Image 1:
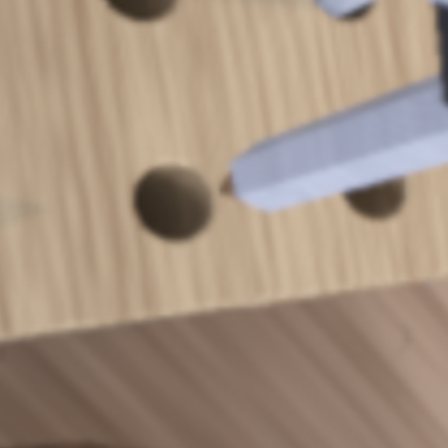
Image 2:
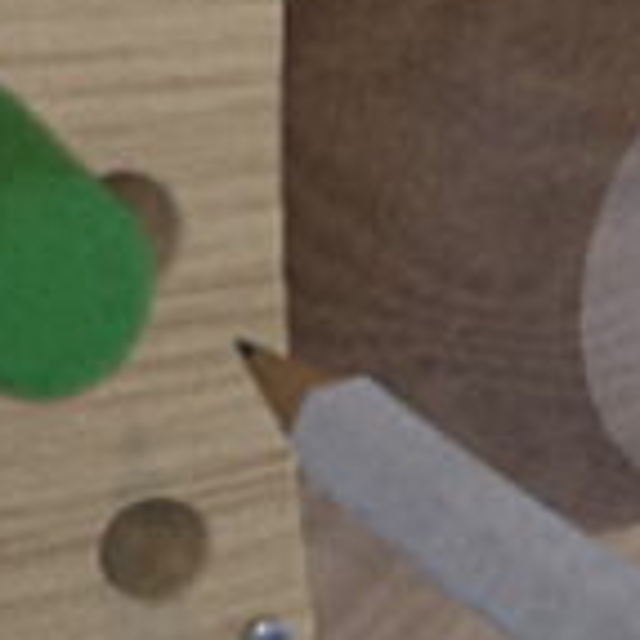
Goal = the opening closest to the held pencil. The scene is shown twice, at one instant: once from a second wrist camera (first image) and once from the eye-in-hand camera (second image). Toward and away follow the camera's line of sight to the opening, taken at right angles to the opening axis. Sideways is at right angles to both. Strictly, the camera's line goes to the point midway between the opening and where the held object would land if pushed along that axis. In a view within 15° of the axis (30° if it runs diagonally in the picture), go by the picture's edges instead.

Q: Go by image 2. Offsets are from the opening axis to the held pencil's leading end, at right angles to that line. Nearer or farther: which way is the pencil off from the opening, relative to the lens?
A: Farther
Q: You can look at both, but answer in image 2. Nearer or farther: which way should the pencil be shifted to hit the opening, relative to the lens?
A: Nearer
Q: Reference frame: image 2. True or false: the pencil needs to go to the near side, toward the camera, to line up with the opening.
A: True
